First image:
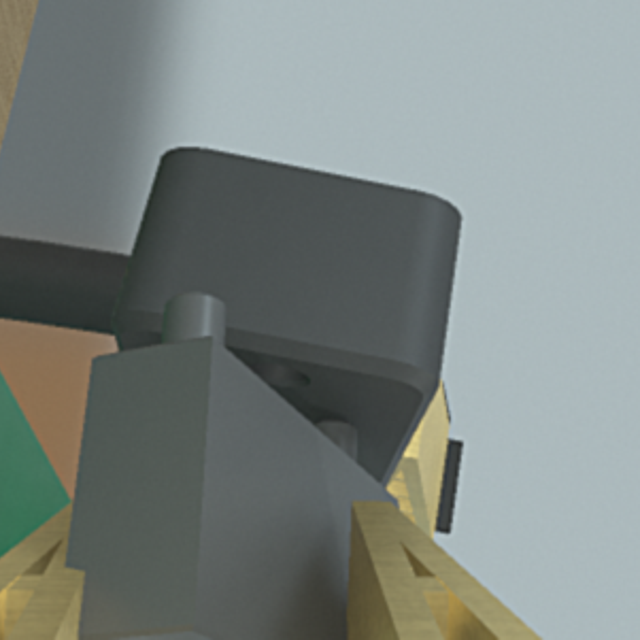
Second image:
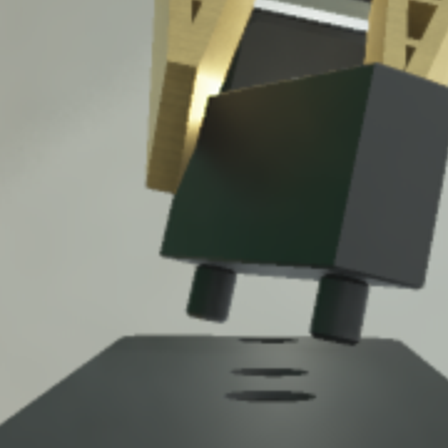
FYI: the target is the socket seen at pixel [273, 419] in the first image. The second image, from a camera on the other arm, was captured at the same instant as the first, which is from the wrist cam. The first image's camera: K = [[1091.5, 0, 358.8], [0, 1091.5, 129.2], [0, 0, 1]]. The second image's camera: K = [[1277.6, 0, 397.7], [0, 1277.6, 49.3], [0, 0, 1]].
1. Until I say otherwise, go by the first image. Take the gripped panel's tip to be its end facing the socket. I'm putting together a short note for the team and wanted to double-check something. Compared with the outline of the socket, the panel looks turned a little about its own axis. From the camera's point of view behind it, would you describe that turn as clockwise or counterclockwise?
Counterclockwise
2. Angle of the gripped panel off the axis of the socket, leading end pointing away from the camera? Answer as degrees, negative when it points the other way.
5
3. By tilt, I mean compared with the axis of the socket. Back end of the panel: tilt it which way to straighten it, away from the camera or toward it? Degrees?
Away from the camera, 5°
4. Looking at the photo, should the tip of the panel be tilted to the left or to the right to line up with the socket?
To the right.
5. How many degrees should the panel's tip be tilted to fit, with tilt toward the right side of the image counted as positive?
10°
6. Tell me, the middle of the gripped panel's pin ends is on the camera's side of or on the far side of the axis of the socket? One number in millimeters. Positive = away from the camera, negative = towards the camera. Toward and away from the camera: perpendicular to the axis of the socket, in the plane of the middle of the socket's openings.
-21.8
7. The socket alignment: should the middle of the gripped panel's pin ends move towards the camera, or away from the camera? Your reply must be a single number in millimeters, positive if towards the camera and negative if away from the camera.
-21.8
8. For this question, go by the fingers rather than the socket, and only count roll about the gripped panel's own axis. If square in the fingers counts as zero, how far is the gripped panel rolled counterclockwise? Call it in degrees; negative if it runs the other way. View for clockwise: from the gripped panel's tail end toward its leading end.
26
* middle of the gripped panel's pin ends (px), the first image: (271, 371)
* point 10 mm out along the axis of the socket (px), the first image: (255, 500)
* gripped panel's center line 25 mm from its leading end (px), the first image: (264, 620)
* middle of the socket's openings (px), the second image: (268, 354)
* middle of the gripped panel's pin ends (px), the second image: (263, 330)
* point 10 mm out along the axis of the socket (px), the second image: (272, 259)
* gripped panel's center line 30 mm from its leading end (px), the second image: (313, 97)
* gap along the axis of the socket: 0.9 mm
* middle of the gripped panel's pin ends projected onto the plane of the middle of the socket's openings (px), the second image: (263, 337)
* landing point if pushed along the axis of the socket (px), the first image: (273, 363)
